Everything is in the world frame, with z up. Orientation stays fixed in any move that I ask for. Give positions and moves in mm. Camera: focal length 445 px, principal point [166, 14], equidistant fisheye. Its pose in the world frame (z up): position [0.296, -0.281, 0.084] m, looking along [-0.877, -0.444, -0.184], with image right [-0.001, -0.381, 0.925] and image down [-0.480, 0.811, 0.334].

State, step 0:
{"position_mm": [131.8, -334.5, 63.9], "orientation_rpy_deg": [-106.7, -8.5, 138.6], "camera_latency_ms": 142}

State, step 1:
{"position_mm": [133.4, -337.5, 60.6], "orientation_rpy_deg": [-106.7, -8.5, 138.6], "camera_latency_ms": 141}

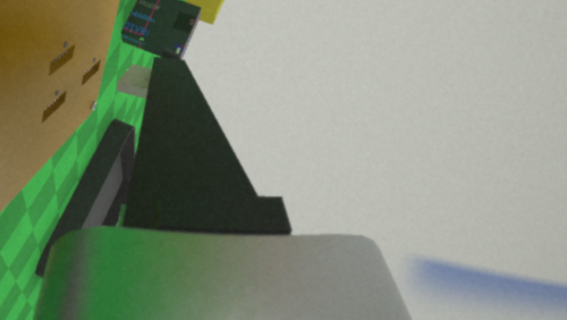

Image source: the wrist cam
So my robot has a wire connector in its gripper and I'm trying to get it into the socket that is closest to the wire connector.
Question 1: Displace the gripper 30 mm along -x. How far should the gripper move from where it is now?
[-30.0, 0.0, 0.0]
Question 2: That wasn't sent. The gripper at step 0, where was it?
[131.8, -334.5, 63.9]
